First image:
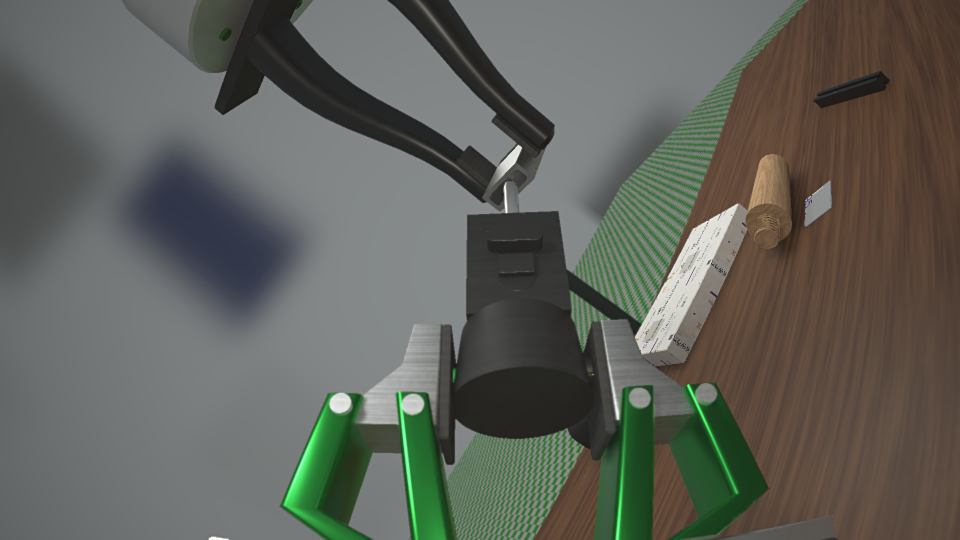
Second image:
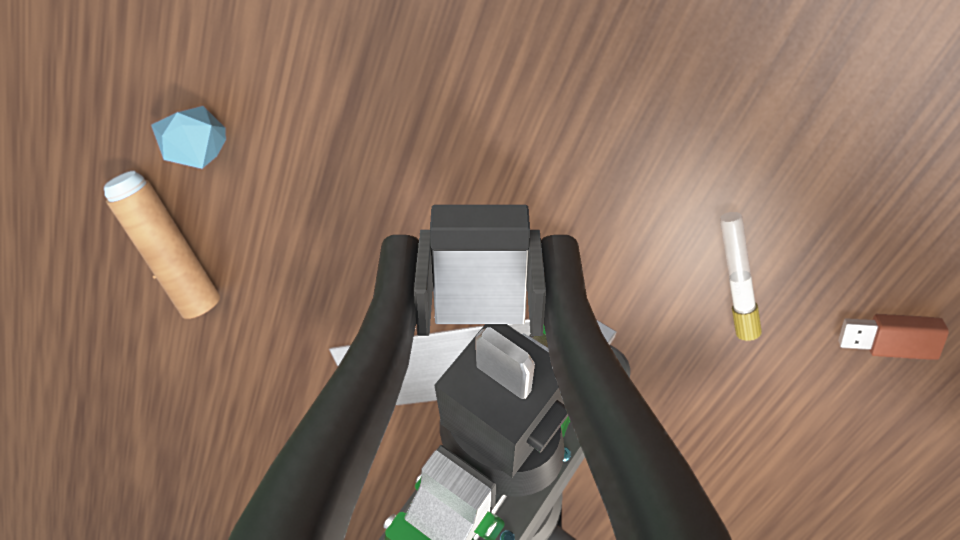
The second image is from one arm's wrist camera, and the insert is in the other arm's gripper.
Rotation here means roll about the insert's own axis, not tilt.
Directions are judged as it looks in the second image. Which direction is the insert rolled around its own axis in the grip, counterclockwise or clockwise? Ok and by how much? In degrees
2° clockwise
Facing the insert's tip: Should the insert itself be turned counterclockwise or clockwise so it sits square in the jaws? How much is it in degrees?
2° counterclockwise
